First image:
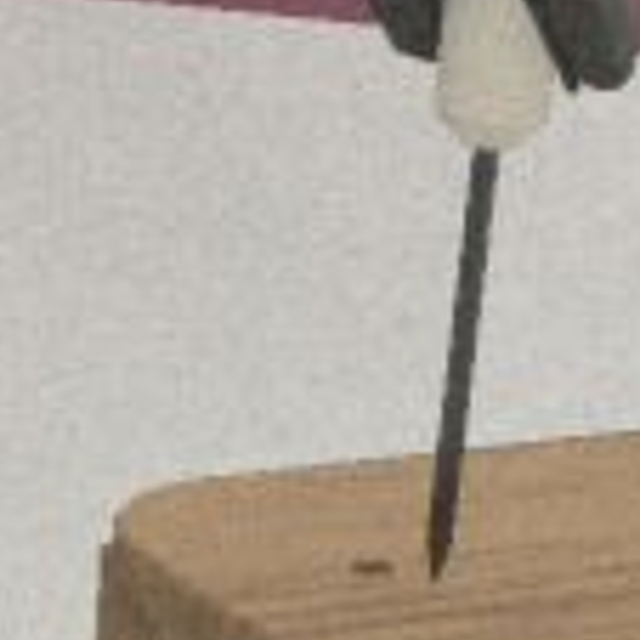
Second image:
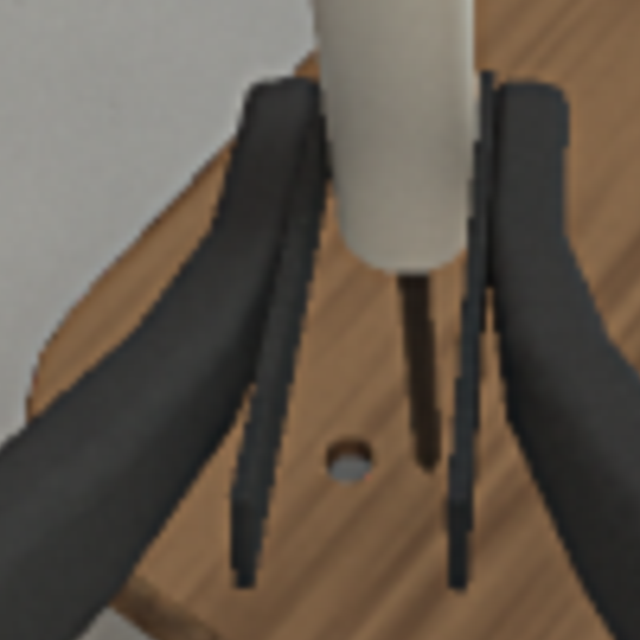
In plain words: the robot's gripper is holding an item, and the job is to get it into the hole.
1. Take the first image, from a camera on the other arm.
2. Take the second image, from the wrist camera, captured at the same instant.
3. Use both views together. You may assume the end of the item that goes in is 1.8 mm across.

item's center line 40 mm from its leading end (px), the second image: [401, 124]
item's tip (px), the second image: [429, 473]
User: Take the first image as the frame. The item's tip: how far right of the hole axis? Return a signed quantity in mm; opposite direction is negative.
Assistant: 4
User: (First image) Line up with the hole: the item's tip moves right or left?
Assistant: left
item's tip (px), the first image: [434, 583]
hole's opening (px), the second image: [347, 459]
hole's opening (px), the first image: [370, 566]
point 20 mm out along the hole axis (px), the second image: [325, 316]
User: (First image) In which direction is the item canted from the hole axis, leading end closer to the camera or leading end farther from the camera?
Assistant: closer
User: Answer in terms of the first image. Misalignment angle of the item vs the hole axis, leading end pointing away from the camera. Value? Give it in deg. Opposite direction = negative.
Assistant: -2
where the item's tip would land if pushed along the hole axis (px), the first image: [433, 585]
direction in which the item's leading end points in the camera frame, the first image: [-0.08, 0.89, 0.45]
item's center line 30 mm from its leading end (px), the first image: [487, 138]
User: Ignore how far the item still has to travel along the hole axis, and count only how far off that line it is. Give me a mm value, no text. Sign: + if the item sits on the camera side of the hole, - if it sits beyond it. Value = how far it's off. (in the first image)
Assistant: 3
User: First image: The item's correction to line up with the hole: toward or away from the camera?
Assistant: Away
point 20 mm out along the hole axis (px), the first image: [398, 280]
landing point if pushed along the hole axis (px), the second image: [429, 474]
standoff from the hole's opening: 0 mm
